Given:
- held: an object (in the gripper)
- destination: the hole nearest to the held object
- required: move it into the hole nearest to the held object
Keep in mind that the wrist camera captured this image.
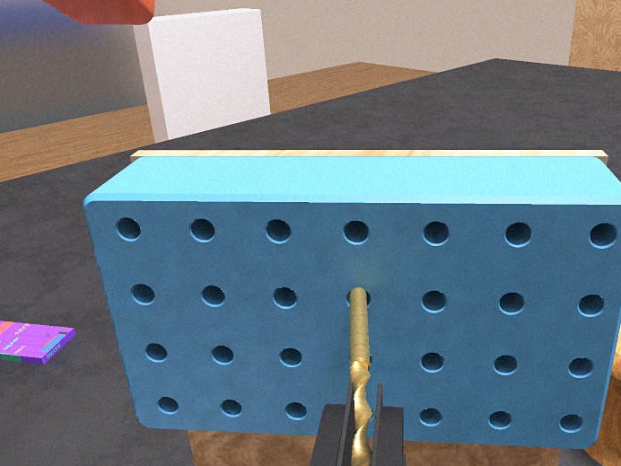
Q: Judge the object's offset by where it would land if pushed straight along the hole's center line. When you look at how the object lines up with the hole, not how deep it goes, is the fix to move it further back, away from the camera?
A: Yes

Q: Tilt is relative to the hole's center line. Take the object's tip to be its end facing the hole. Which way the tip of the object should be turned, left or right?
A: It should be turned to the right.

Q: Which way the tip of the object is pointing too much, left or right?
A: It points too much to the left.

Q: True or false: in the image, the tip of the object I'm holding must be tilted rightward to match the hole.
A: True

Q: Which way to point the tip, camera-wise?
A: Toward the camera.

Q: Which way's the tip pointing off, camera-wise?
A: Away from the camera.

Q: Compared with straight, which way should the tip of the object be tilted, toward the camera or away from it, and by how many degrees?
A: Toward the camera, 2°
